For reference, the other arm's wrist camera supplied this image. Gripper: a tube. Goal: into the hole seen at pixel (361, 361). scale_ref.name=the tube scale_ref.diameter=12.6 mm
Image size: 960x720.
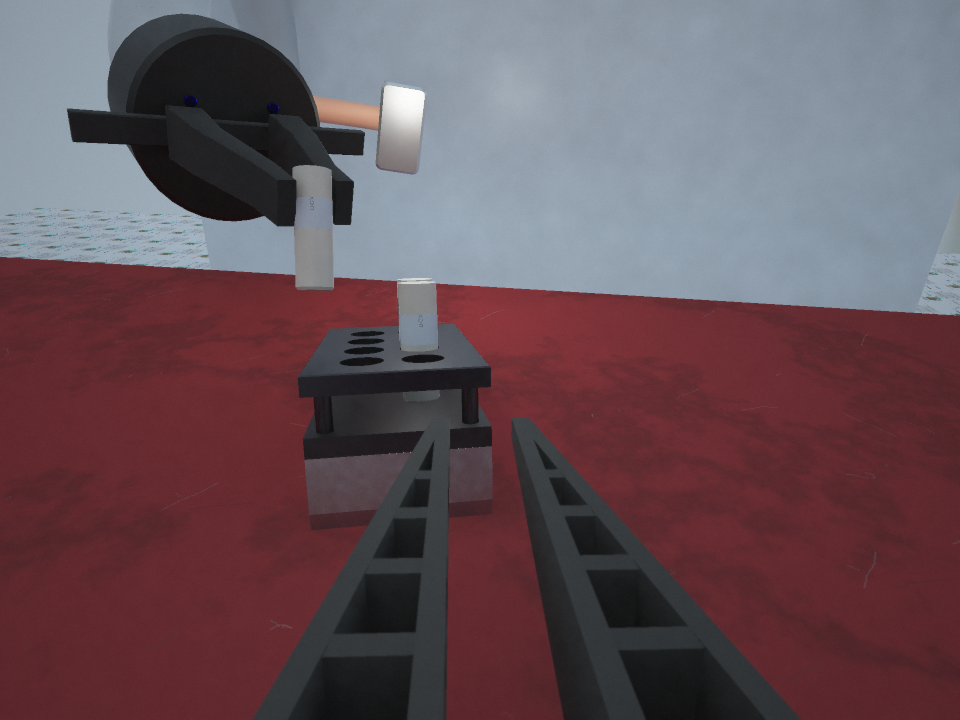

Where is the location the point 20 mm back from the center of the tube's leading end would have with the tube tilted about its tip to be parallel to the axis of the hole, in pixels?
(310, 230)
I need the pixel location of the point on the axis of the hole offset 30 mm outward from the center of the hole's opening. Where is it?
(355, 261)
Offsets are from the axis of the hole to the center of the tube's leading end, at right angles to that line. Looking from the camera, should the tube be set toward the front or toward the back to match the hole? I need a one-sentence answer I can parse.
It should be set toward the front.
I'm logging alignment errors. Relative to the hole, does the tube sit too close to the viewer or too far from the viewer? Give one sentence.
It sits too far from the viewer.
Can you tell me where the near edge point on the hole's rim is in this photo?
(363, 365)
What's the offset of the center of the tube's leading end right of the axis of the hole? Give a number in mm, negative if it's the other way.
-13.0
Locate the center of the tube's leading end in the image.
(315, 290)
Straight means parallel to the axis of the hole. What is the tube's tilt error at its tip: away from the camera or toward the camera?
The tip is off by 6° toward the camera.
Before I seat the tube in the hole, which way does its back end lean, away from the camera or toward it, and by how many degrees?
Away from the camera, by 6 degrees.
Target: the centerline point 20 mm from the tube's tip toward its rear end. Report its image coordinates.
(313, 230)
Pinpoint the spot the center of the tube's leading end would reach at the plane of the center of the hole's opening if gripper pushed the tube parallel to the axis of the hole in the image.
(319, 347)
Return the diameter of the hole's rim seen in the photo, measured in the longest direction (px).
44 px
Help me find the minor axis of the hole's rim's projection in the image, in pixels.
9 px
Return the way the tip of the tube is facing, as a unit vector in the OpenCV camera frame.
[0.00, 1.00, 0.08]
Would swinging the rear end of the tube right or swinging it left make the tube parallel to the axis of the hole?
left
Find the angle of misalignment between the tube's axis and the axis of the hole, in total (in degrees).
7 deg
